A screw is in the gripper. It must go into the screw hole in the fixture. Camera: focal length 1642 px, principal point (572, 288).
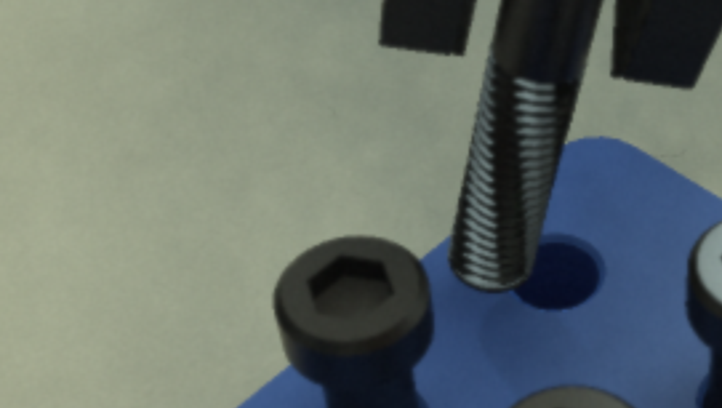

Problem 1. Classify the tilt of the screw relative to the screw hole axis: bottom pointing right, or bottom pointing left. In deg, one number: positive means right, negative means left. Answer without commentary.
-12.1

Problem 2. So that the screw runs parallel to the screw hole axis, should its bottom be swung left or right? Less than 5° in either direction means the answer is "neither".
right

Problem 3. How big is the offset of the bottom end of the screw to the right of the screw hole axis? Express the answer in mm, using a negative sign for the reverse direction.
-6.0

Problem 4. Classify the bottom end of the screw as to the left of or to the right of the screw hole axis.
left

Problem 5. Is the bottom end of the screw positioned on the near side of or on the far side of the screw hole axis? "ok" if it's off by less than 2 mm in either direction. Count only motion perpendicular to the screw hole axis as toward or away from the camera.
ok

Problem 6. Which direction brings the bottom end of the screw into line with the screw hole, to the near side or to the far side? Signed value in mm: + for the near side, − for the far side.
-1.3
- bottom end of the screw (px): (489, 262)
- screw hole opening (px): (554, 271)
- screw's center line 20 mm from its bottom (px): (526, 106)
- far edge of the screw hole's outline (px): (551, 238)
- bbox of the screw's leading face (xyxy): [447, 230, 530, 294]
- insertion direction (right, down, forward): [0.02, 0.64, 0.76]
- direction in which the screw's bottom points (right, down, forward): [-0.19, 0.63, 0.75]
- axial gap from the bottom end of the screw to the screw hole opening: 3.5 mm
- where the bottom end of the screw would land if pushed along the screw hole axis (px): (491, 286)
